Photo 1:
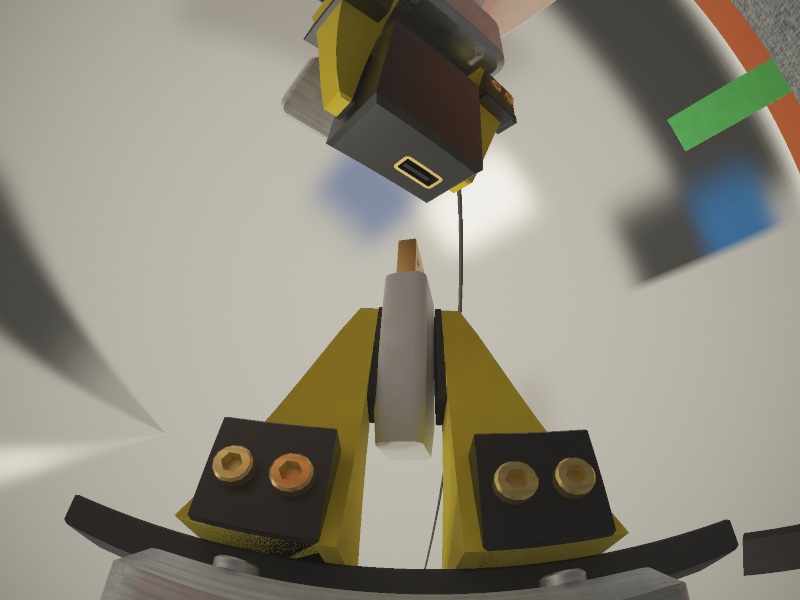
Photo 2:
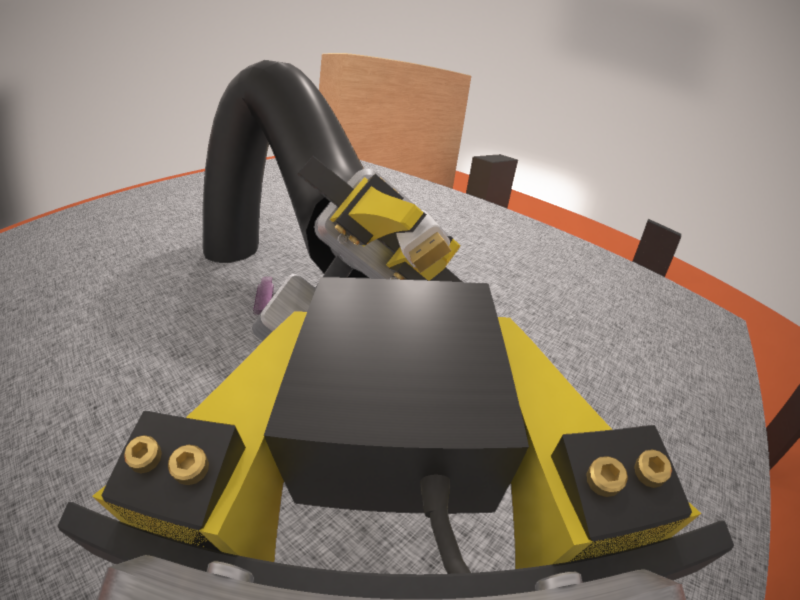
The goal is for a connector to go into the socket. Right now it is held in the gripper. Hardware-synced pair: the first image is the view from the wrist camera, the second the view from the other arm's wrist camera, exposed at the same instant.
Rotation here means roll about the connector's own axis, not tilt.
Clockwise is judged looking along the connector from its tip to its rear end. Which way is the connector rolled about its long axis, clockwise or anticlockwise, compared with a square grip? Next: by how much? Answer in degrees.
clockwise, 12.0°
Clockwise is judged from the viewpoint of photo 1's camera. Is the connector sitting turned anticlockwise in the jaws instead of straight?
yes
